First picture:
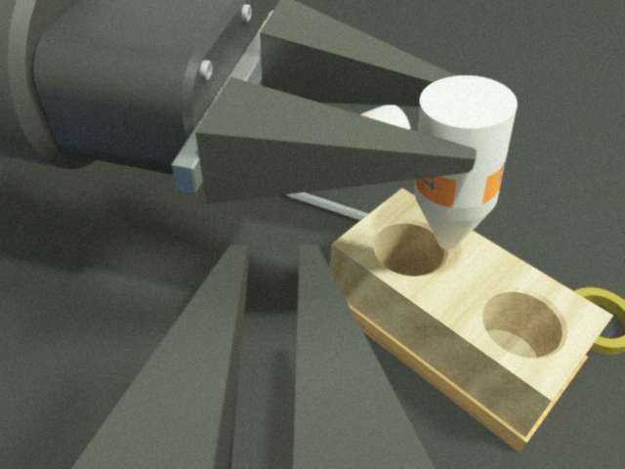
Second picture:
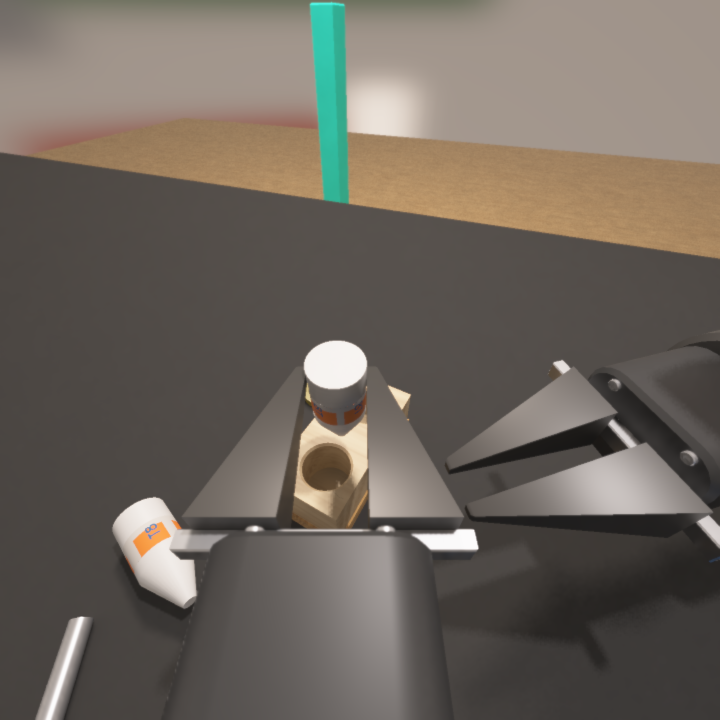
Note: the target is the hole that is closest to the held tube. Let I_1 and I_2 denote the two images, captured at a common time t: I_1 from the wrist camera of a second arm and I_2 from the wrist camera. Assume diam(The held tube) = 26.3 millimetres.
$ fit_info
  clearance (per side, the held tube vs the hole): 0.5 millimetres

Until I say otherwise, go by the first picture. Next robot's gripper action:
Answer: Tilt the held tube's rear end 5.8° to the right, pivoting on its lower end. Shift the held tube 13 mm to the left and 8 mm further from the camera. Then slide it straight in.
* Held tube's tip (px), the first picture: (448, 243)
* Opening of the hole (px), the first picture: (409, 246)
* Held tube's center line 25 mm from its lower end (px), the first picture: (455, 189)
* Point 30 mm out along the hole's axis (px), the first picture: (422, 189)
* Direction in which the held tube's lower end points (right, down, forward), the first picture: [0.07, 0.70, 0.71]
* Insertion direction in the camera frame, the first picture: [-0.02, 0.68, 0.73]
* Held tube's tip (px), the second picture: (341, 431)
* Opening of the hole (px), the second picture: (326, 466)
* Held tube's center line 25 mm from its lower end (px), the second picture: (339, 406)
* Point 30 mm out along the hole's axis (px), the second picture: (322, 435)
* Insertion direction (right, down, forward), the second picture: [0.00, 0.72, 0.69]
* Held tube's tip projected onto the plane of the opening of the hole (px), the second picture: (342, 446)
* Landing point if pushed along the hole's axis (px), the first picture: (440, 269)
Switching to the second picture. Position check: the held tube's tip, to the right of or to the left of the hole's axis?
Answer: Right
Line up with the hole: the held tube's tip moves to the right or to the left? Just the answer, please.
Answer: Left
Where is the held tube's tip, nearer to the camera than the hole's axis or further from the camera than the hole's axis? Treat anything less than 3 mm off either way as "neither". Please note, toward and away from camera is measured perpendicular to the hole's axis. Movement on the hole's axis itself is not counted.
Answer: Further
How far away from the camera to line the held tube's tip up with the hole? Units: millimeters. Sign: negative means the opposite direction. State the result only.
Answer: -11
